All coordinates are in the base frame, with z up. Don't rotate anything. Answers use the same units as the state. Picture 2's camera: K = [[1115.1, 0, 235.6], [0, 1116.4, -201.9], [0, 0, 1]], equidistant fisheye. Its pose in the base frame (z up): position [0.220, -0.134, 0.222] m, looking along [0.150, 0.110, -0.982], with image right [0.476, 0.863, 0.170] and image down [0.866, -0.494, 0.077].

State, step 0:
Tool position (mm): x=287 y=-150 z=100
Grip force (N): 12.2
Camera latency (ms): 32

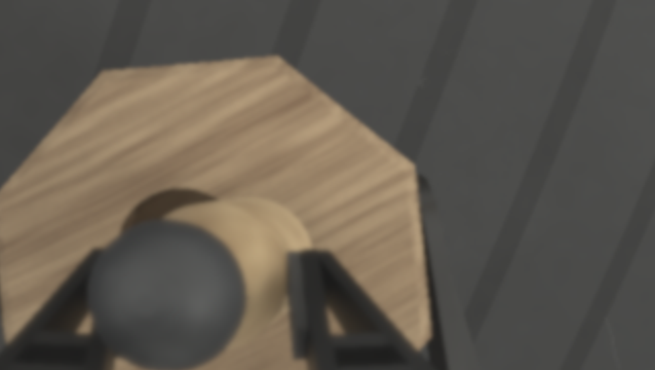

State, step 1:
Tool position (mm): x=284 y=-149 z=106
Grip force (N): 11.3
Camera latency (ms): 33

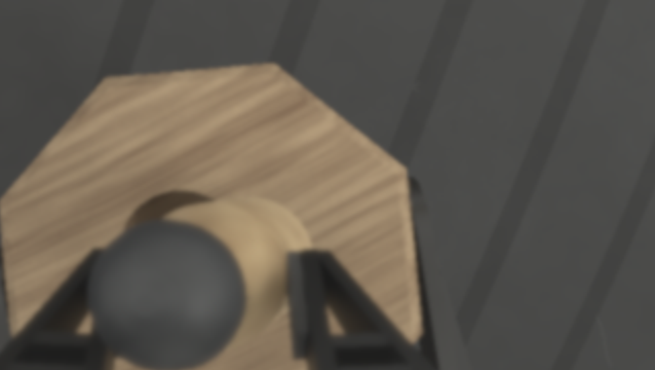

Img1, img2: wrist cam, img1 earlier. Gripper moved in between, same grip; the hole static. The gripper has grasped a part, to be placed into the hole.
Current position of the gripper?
x=284 y=-149 z=106

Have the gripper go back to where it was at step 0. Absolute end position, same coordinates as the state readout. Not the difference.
x=287 y=-150 z=100

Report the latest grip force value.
11.3 N
